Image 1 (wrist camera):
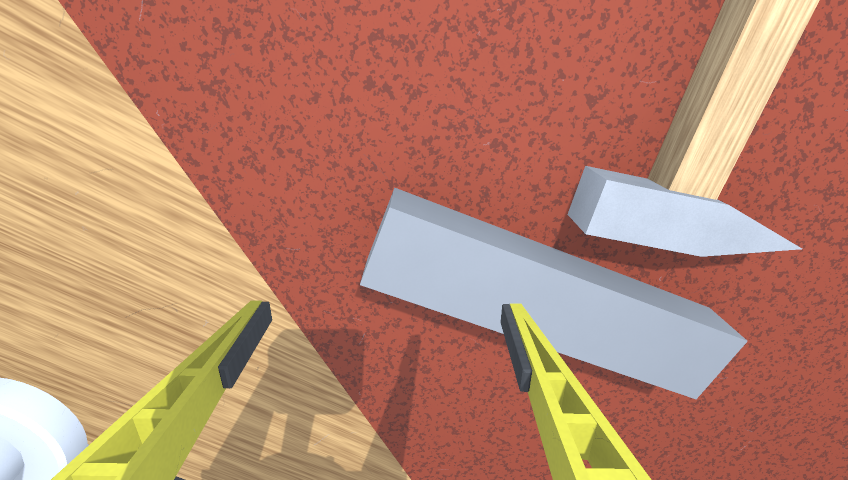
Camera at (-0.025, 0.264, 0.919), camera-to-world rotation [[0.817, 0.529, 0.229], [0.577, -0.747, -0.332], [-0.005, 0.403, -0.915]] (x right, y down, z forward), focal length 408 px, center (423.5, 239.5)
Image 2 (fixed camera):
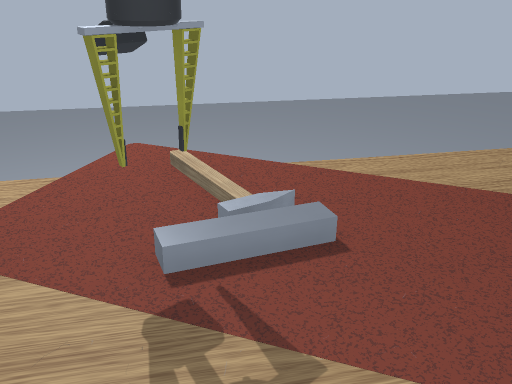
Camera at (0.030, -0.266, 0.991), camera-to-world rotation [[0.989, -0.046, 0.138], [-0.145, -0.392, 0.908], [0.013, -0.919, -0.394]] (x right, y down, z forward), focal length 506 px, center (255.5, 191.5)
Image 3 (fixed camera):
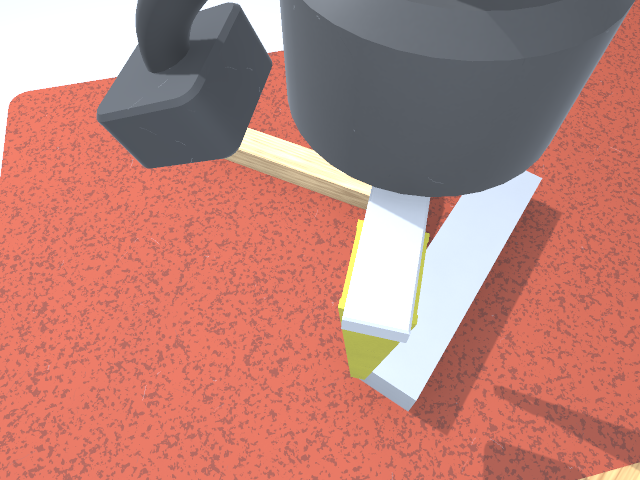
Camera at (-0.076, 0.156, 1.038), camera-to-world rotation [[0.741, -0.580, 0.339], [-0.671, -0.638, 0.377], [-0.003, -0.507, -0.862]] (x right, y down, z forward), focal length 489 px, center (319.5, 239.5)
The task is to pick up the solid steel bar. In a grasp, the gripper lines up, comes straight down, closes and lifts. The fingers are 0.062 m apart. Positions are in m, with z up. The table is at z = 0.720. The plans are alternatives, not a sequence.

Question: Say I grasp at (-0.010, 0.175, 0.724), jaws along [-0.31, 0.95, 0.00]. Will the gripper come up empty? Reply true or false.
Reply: true

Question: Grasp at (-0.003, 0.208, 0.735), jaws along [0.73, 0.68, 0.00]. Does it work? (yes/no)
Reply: no

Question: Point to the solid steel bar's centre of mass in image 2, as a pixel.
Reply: (248, 234)
